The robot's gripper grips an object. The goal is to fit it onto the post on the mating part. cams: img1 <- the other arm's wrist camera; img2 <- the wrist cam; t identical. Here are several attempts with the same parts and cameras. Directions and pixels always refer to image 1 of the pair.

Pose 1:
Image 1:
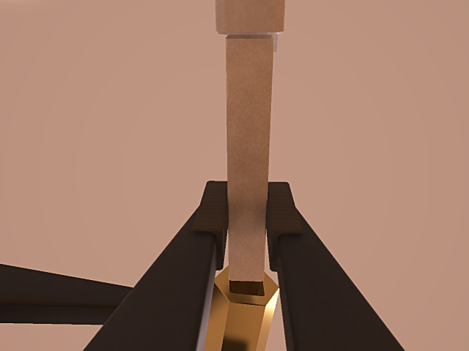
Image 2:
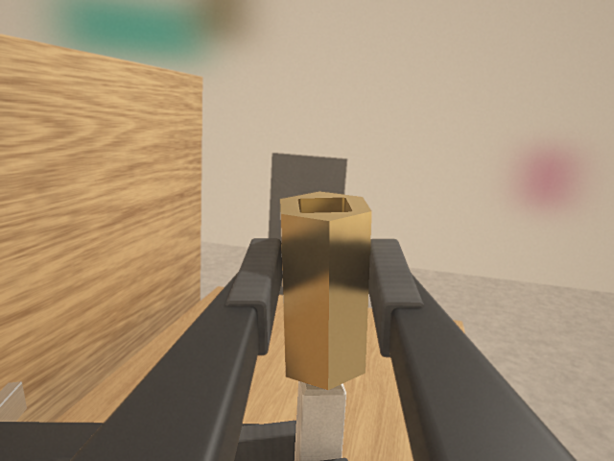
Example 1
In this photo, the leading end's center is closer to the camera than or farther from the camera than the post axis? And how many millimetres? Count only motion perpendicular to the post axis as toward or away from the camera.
0 mm
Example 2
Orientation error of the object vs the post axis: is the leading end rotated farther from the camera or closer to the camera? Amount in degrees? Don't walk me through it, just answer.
4° farther

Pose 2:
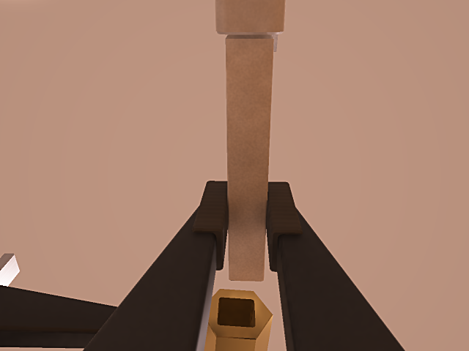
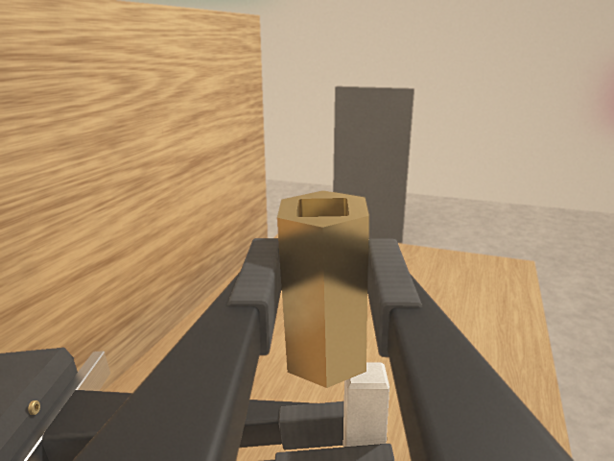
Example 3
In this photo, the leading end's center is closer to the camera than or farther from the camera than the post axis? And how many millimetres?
12 mm closer
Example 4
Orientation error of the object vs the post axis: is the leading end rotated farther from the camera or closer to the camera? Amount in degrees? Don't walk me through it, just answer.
1° farther

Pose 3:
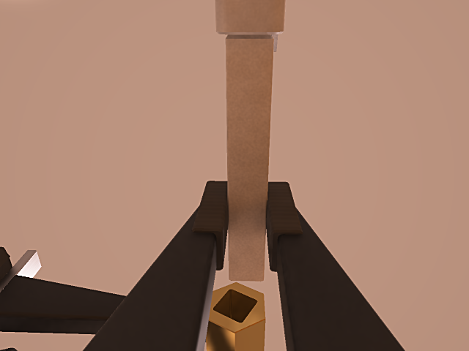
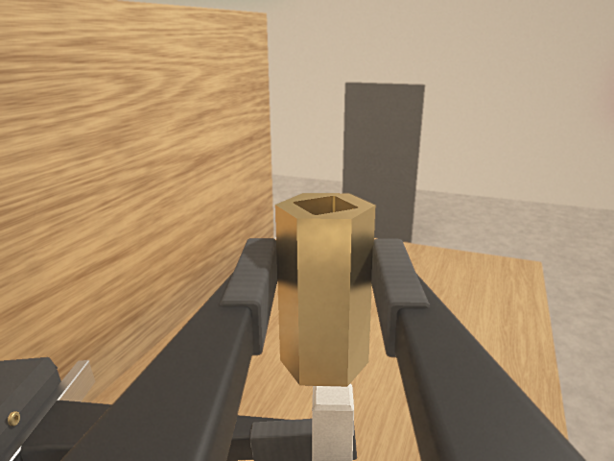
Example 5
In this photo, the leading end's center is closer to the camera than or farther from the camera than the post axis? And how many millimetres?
3 mm closer
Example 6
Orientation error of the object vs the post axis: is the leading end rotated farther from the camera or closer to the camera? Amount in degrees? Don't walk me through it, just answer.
0°

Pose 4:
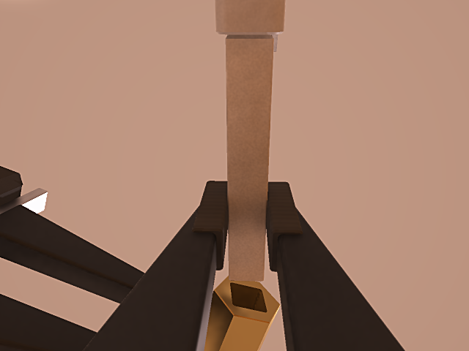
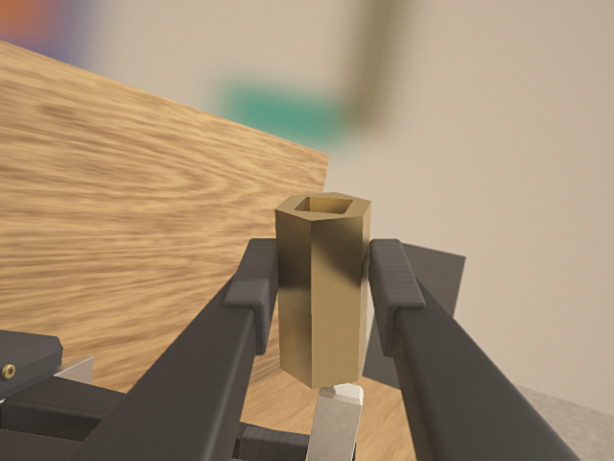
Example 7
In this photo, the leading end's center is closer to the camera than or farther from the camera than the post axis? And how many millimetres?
7 mm closer
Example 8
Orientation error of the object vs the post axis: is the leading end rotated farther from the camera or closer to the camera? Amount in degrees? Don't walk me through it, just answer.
8° farther
